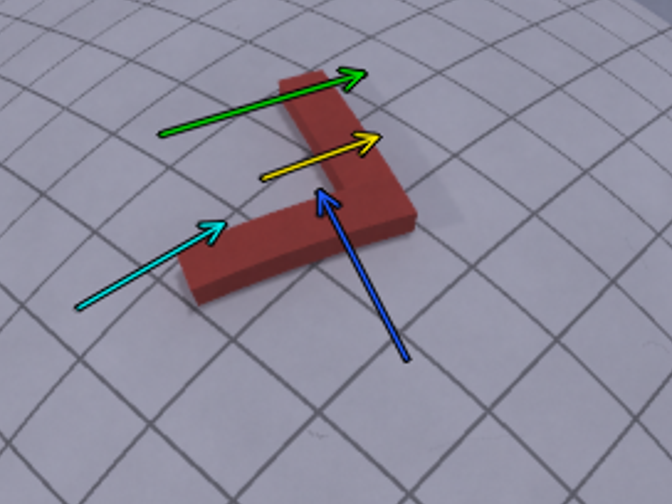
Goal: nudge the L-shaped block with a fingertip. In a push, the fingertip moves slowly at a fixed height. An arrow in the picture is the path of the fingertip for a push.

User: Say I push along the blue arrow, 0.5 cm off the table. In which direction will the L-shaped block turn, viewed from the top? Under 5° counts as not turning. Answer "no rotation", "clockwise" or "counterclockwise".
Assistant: no rotation
